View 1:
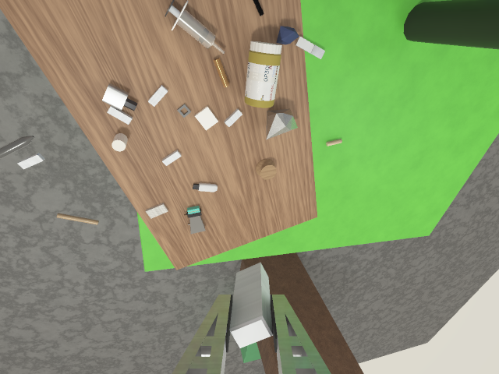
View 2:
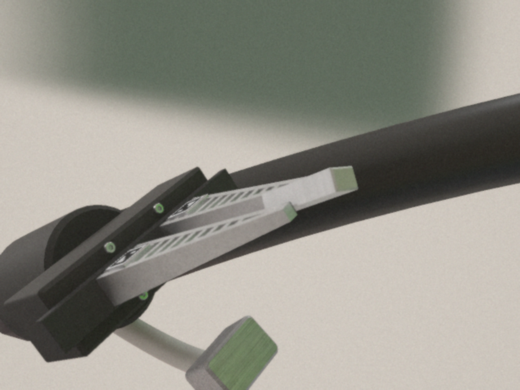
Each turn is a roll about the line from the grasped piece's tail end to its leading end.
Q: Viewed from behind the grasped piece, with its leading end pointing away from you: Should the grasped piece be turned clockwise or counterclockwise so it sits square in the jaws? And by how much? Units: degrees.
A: Clockwise, 26°

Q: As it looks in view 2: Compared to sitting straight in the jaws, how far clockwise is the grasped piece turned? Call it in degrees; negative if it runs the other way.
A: 26

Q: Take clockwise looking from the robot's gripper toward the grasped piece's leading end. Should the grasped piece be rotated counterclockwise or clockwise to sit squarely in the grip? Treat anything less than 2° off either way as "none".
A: Clockwise
